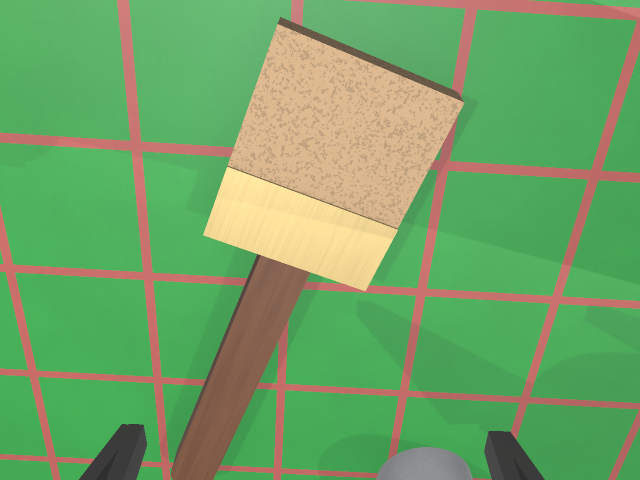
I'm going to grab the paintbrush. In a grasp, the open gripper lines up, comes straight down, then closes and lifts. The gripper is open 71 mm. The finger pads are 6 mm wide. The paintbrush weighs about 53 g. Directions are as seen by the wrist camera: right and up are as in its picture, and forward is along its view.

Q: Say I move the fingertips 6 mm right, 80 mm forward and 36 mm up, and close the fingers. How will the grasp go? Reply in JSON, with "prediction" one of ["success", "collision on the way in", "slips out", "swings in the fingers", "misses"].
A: {"prediction": "success"}

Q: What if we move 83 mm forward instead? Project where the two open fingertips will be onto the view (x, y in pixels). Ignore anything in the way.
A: (215, 356) and (419, 360)

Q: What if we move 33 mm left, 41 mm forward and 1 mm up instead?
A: (69, 383) and (325, 388)
